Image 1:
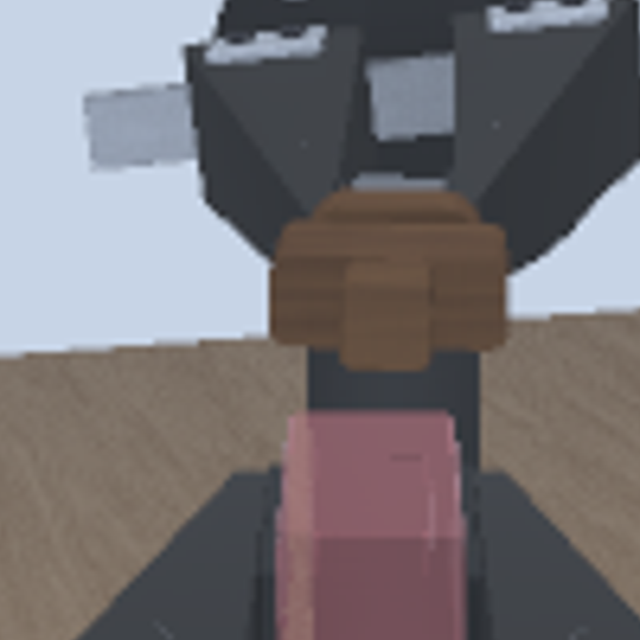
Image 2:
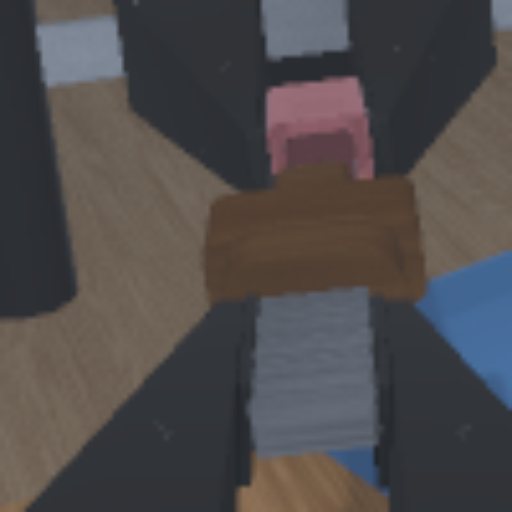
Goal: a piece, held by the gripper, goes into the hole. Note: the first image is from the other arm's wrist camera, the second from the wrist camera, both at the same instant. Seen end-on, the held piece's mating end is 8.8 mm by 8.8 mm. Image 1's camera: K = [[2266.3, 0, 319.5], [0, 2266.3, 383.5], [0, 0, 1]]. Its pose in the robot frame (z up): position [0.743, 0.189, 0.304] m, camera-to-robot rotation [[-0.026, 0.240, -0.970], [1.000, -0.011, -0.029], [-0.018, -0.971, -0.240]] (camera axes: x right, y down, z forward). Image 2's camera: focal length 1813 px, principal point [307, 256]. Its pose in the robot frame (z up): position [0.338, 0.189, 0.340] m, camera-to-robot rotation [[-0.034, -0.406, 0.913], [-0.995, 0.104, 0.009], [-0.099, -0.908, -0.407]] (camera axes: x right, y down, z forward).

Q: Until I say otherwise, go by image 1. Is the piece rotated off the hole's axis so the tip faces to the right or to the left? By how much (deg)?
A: left, 2.0°
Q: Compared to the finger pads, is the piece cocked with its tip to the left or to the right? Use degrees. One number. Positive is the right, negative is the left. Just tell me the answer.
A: 0.0
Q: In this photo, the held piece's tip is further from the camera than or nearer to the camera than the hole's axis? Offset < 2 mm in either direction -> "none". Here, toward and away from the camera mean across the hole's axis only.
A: nearer
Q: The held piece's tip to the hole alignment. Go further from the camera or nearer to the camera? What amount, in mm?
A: further, 4.1 mm
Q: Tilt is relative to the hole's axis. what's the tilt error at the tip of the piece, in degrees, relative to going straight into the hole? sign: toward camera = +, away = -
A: +4.0°
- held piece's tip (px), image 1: [385, 326]
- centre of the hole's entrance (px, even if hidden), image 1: [370, 489]
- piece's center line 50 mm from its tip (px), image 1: [399, 212]
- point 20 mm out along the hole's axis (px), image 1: [371, 402]
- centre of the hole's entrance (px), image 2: [322, 168]
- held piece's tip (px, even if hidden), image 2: [315, 197]
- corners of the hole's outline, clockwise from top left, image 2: [283, 138], [353, 129], [361, 197], [292, 205]
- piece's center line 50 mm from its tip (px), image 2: [314, 378]
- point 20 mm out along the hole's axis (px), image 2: [327, 208]
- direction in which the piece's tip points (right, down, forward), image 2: [0.01, -0.37, 0.93]
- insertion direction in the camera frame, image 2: [-0.02, -0.30, 0.95]
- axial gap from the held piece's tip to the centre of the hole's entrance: 29.0 mm
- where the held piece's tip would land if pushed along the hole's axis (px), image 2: [309, 139]
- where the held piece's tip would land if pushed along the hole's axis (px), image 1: [386, 443]
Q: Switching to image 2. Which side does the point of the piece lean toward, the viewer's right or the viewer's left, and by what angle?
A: The viewer's right, 1.6°
